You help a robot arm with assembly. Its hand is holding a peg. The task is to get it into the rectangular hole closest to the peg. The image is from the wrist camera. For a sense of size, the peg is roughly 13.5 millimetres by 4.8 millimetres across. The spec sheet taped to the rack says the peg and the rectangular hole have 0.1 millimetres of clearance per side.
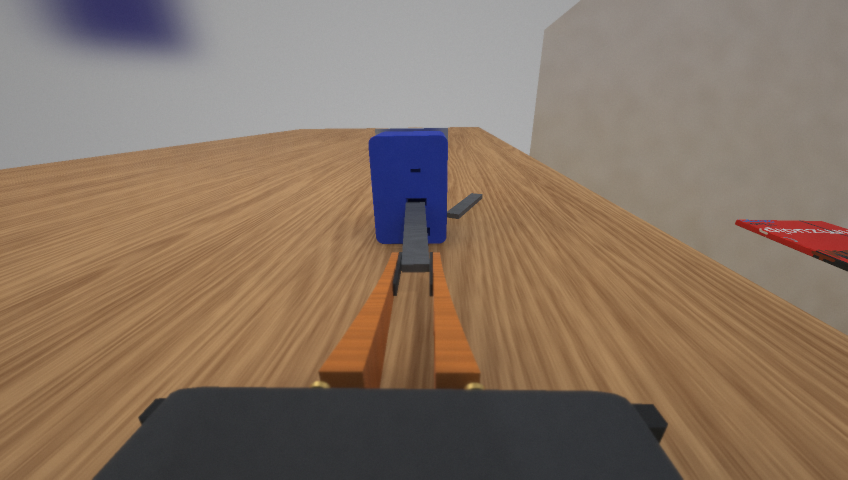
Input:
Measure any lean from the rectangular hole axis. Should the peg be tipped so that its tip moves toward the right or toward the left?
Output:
Its tip should move toward the right.
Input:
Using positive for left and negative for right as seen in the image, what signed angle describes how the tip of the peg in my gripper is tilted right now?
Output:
3°
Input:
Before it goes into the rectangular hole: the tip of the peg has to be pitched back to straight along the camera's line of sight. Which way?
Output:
Away from the lens
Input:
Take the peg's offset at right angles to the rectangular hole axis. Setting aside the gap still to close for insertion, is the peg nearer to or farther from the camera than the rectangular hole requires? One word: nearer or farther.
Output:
farther
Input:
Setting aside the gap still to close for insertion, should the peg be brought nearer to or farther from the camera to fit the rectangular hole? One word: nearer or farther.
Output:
nearer
